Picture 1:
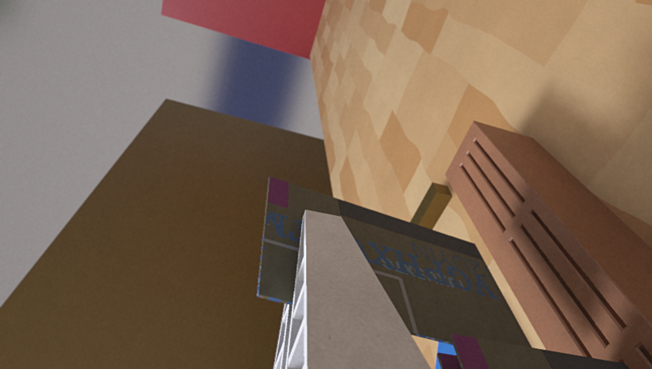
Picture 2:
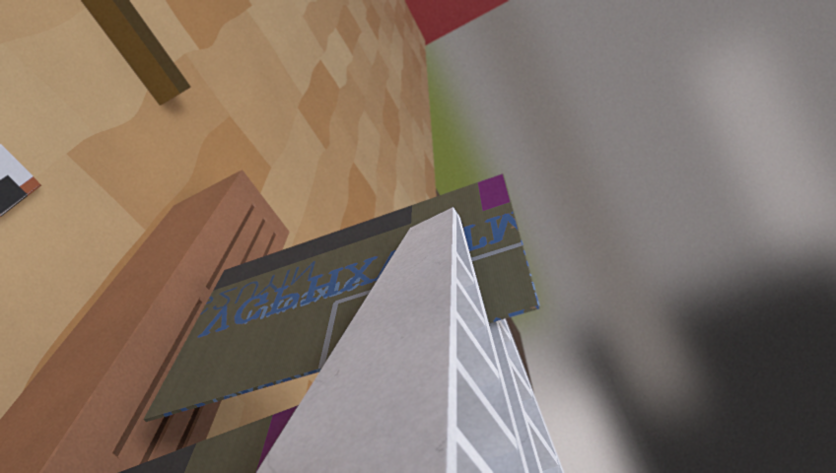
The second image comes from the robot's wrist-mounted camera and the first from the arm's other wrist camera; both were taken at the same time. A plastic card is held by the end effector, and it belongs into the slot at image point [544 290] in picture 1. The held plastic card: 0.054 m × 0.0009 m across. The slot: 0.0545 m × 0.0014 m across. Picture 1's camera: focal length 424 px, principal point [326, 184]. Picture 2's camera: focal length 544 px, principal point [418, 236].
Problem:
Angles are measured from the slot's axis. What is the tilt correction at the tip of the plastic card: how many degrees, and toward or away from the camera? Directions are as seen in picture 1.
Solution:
4° toward the camera
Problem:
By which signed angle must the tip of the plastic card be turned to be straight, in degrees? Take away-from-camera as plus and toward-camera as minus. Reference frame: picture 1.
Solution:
-4°
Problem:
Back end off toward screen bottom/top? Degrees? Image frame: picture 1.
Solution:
Toward screen top, 4°
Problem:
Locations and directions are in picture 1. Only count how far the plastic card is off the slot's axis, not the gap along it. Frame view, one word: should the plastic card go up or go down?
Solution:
up
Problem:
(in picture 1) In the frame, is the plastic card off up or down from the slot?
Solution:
down
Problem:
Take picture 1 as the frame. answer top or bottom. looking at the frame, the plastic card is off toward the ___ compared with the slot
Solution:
bottom
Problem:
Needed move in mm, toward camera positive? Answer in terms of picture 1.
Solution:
3.5 mm
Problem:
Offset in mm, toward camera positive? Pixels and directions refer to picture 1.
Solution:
-3.5 mm
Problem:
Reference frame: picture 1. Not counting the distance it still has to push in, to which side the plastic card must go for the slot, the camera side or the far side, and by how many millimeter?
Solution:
To the camera side, 3.5 mm.
